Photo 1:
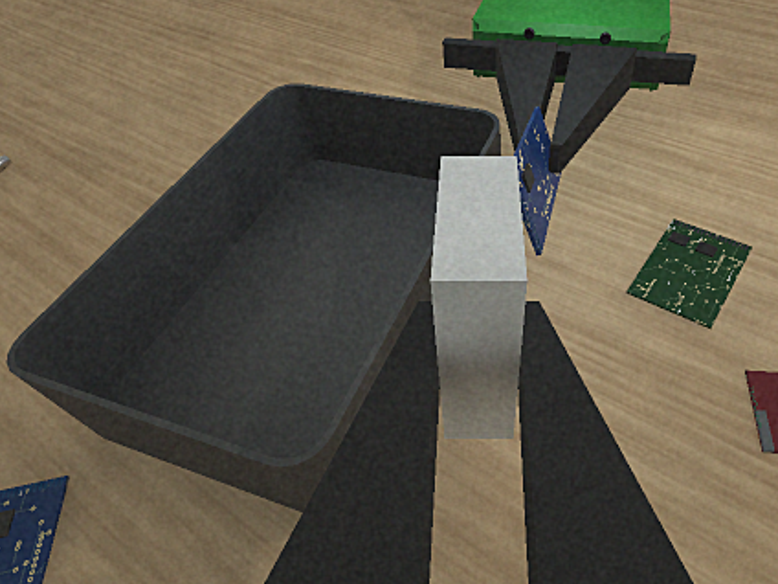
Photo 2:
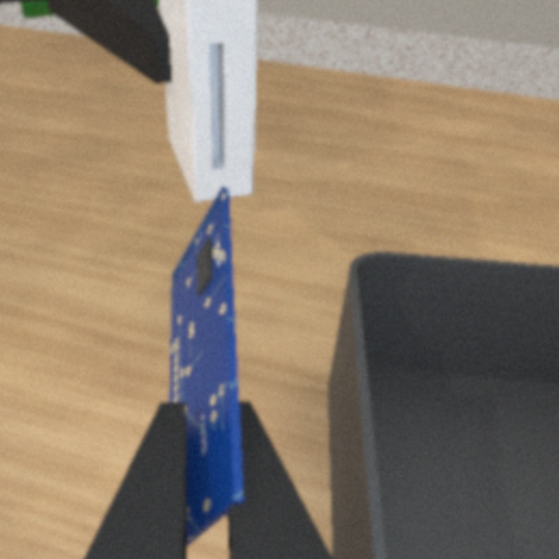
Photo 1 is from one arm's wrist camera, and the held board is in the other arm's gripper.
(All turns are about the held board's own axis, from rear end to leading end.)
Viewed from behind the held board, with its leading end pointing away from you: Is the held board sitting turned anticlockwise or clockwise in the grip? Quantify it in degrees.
24° clockwise
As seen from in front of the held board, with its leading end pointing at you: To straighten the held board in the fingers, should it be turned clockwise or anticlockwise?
clockwise
